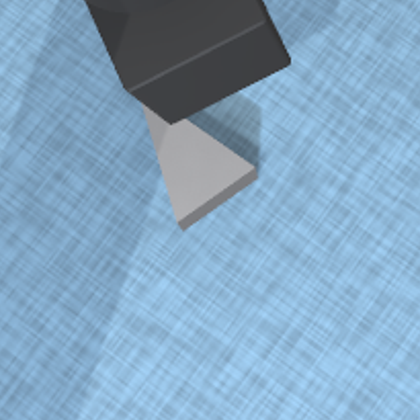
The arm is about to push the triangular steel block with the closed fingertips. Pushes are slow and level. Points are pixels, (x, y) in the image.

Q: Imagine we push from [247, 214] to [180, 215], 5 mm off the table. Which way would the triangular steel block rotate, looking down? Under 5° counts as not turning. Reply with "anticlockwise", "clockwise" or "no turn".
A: clockwise
